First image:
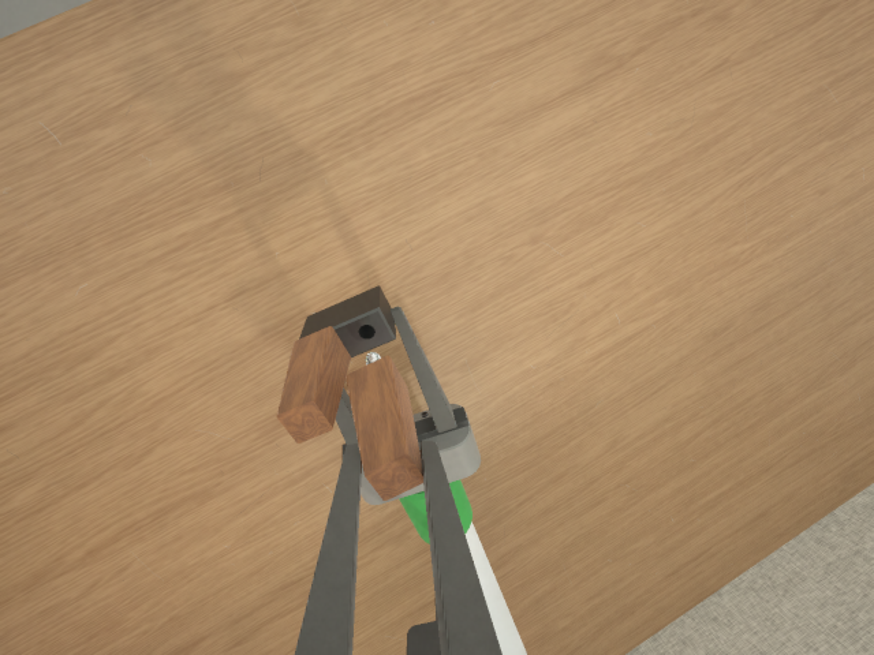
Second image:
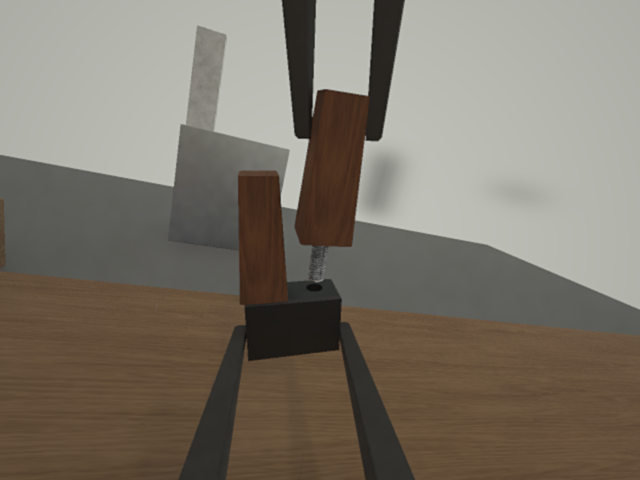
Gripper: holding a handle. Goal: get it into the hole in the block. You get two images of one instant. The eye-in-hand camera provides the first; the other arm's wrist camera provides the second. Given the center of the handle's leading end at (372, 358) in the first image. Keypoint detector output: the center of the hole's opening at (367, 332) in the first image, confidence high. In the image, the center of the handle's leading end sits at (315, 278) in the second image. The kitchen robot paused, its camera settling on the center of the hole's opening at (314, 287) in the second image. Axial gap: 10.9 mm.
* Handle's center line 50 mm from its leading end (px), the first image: (384, 419)
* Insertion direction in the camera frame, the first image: [-0.11, -0.45, 0.88]
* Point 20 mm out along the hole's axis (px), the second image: (314, 252)
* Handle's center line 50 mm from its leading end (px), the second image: (330, 177)
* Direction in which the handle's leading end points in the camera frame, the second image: [-0.13, 0.92, 0.38]
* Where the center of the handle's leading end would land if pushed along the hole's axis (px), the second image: (315, 297)
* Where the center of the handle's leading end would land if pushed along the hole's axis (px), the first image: (373, 348)
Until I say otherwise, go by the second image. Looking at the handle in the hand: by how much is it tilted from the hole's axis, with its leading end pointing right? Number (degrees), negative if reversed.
-6
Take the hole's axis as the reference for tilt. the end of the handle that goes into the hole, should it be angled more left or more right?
right
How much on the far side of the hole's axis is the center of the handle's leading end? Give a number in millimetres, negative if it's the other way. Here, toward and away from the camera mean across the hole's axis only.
-10.5
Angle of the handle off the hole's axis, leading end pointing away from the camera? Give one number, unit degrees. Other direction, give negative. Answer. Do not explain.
+3
